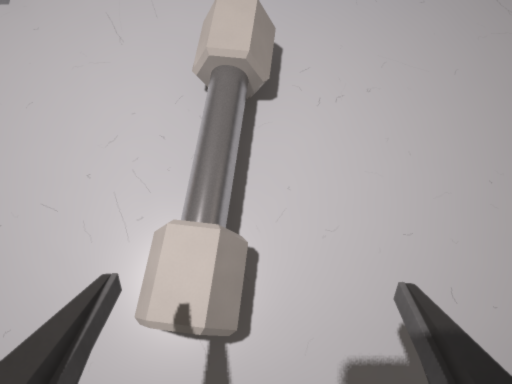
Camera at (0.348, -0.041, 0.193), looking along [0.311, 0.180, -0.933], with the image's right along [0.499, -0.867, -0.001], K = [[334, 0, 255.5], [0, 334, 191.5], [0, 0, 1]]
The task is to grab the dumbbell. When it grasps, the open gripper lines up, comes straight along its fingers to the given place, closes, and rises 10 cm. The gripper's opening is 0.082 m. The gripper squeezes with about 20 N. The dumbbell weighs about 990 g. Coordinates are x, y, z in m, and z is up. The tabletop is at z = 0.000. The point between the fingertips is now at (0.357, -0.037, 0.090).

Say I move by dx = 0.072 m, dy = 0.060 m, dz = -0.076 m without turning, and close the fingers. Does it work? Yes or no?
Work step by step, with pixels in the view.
Open fingertips: (162, 139) and (297, 142)
Their height above the table: 0.014 m
Way in: clear.
The fingers overlap it by 0.034 m from their tips.
Width at the pads: 0.024 m
Once gripped, the pads press on it about 5° from head-on.
Weight: about 990 g
Center of mass: (217, 148)
The pads can hold that.
Answer: Yes

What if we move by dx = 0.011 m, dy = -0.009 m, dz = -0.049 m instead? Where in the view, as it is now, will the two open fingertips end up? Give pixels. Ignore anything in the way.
(195, 282) and (381, 288)

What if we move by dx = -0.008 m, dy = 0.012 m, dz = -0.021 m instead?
(102, 291) and (332, 299)
